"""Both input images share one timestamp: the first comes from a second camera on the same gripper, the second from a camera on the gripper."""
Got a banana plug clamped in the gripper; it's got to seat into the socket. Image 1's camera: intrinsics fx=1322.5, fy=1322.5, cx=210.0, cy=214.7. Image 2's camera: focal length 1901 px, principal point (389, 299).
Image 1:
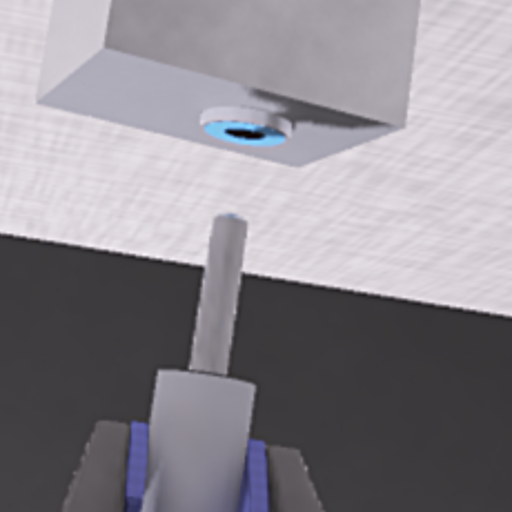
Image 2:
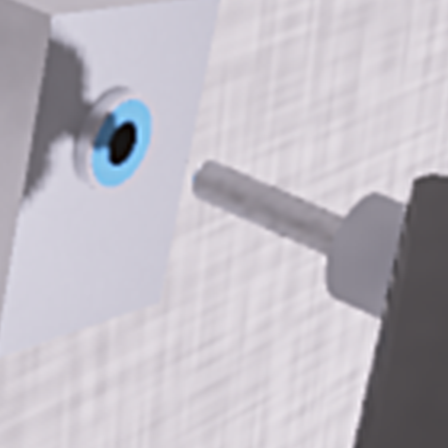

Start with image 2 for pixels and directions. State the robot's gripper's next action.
It's lined up and straight, so guide it straight in.
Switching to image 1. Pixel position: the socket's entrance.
(244, 133)
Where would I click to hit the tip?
(231, 215)
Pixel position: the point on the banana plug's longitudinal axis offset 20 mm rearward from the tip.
(203, 397)
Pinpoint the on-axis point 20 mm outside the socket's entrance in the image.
(219, 311)
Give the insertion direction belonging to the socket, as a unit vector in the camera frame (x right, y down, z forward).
[0.14, -0.97, 0.20]
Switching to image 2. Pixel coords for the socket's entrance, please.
(122, 143)
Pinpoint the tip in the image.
(200, 177)
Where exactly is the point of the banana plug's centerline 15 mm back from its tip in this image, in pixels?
(330, 234)
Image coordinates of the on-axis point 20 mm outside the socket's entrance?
(291, 216)
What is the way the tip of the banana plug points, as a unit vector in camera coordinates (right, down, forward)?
[-0.83, -0.37, 0.41]
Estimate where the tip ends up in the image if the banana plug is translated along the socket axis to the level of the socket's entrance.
(123, 144)
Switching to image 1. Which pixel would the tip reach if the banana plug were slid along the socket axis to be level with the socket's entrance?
(243, 133)
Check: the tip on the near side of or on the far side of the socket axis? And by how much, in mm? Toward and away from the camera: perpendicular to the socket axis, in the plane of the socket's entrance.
0 mm
